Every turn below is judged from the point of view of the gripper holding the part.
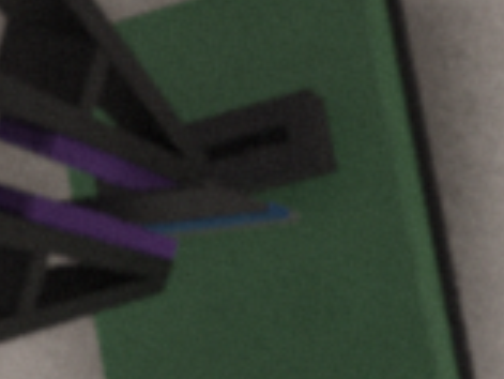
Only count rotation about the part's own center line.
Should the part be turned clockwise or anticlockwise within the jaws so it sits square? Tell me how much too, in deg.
24 degrees clockwise
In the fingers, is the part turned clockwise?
no
